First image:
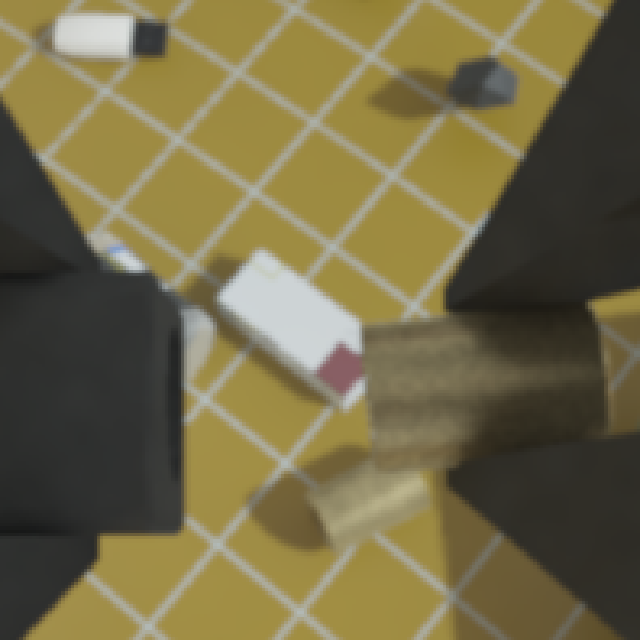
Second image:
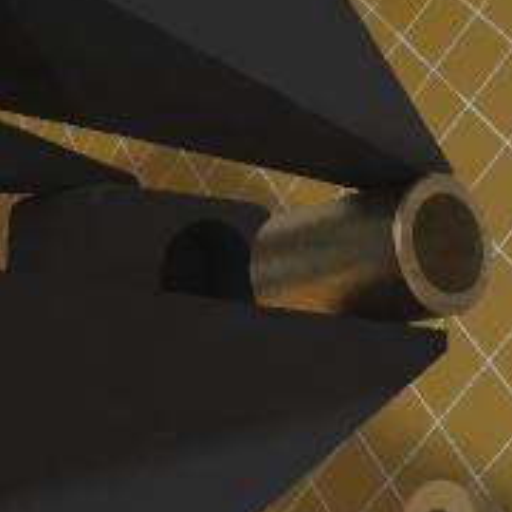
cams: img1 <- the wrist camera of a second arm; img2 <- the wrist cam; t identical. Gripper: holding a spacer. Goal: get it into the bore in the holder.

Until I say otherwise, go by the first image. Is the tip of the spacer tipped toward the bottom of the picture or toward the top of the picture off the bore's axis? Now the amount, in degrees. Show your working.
Tip at (367, 400)
20 mm back along its center line: (522, 382)
If it were straight, that would be at (523, 400)
The difference has a component of 17.6 px toward the top of the picture
At about 8.01 px/mm, that's 17.6 / 8.01 = 2.2 mm
Its back end leans asin(2.2 / 20) = 6° that way, so its tip points toward the bottom of the picture
Answer: 6° down
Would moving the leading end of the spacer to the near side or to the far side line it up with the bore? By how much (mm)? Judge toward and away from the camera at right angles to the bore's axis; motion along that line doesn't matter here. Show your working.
The first image: tip at (367, 400), bore at (175, 404)
The second image: tip at (300, 274), bore at (210, 280)
Let g be the gap along the axis, d the offset away from the first image's camera, and s the offset downward in the first image
s ≈ -0.4 mm
In the first image it looks 24.3 mm out along the axis: 0.99 g + 0.11 d = 24.3
In the second image it looks 13.2 mm out along the axis: 0.61 g + 0.79 d - 0.01 s = 13.2
Solving: g = 24.8 mm, d = -2.5 mm
Answer: 2.5 mm to the far side
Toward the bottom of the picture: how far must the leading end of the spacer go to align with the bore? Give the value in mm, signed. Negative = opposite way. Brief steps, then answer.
Tip at (367, 400), bore at (175, 404)
Gap along the axis ≈ 24.7 mm
Pushed straight in, it lands at (173, 401)
Its miss has a component of 2.9 px toward the top of the picture
Scale that way ≈ 7.82 px/mm
Offset = 2.9 / 7.82 = 0.4 mm
Answer: +0.4
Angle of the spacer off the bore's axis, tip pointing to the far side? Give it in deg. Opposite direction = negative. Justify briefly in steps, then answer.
If it were straight, the spacer would be seen about 92° from end-on
It's seen about 91° from end-on
Its back end leans 92 - 91 = 1° to the near side, so its tip points to the far side
Answer: +1
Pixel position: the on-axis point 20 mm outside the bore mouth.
(330, 403)
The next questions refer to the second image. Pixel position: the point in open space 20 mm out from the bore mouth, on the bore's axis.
(290, 277)
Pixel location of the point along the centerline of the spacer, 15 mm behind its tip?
(370, 259)
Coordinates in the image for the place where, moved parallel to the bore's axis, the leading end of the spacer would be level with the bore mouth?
(199, 278)
